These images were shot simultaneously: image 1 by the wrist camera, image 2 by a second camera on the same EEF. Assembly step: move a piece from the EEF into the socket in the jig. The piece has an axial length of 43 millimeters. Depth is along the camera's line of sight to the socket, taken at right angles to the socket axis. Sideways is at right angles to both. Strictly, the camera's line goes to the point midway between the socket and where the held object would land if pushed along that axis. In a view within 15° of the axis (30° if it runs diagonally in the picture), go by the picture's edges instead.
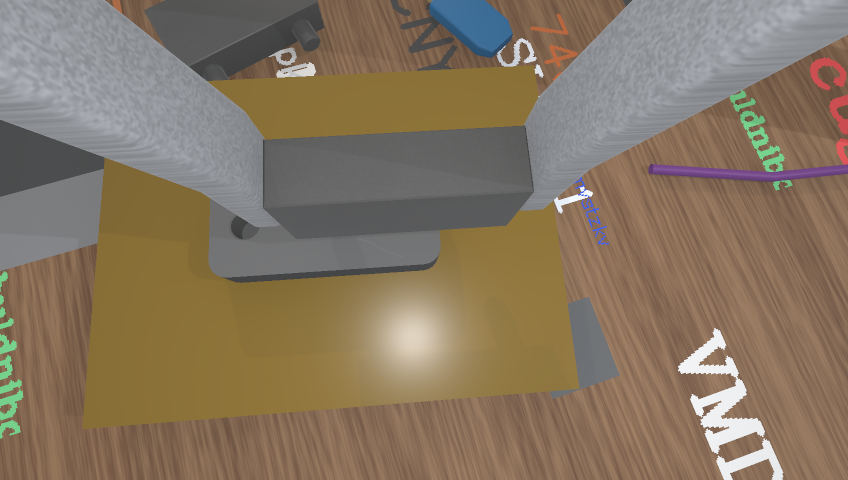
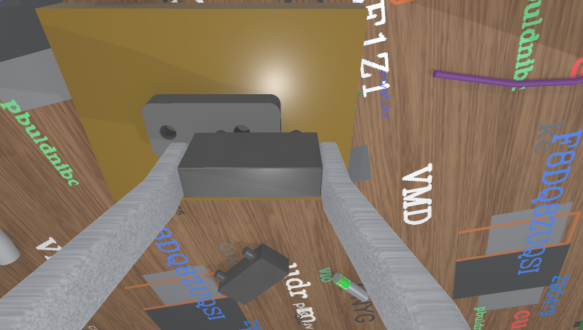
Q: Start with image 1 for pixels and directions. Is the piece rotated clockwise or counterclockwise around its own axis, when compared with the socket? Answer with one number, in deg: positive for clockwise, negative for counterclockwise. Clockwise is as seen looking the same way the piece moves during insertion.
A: 0

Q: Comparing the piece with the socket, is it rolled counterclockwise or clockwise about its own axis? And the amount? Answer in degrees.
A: 0 degrees

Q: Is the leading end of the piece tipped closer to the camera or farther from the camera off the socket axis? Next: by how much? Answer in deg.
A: 0 degrees

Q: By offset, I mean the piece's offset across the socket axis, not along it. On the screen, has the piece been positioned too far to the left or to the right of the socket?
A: It has been positioned too far to the right.

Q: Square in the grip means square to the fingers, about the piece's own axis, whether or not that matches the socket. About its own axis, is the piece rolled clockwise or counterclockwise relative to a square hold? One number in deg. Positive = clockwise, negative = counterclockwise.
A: 0
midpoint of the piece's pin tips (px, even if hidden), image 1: [401, 215]
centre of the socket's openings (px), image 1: [308, 221]
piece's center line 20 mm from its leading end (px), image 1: [400, 196]
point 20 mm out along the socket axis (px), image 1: [293, 203]
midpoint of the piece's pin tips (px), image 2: [258, 136]
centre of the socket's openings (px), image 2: [204, 132]
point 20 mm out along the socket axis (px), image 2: [196, 151]
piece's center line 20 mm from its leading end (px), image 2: [255, 155]
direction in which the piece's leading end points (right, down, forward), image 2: [-0.01, -0.56, 0.83]
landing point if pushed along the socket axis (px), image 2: [259, 133]
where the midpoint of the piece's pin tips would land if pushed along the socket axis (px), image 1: [401, 217]

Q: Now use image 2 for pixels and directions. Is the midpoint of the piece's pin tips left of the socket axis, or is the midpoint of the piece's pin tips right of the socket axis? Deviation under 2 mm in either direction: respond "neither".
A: right

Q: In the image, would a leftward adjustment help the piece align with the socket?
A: Yes
